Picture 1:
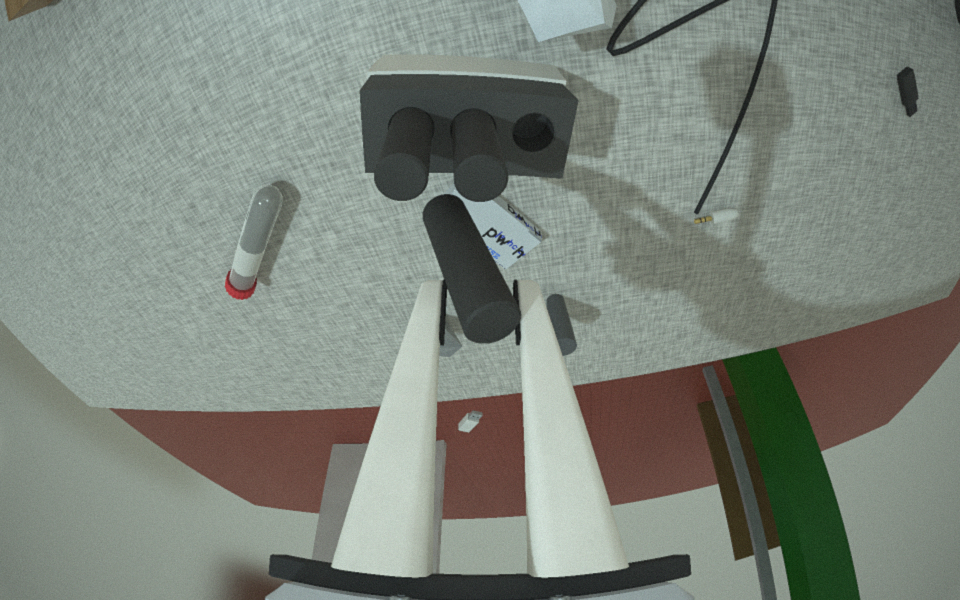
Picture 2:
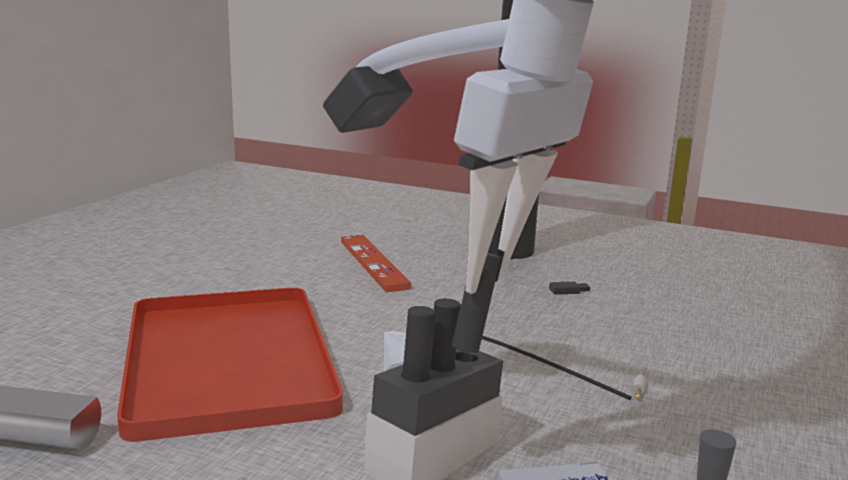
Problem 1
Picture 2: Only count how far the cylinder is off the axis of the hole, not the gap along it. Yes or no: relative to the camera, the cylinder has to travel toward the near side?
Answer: No

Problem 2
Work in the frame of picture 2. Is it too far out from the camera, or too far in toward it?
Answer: Too far in toward the camera, 45 mm.

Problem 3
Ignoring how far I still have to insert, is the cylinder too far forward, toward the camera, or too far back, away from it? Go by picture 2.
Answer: It's too far forward.

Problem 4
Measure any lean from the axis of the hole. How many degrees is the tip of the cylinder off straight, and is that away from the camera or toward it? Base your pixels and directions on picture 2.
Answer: 11°, toward the camera

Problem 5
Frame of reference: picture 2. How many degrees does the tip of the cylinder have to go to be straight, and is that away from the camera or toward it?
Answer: 11°, away from the camera

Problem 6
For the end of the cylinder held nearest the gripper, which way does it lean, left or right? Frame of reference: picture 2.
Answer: right
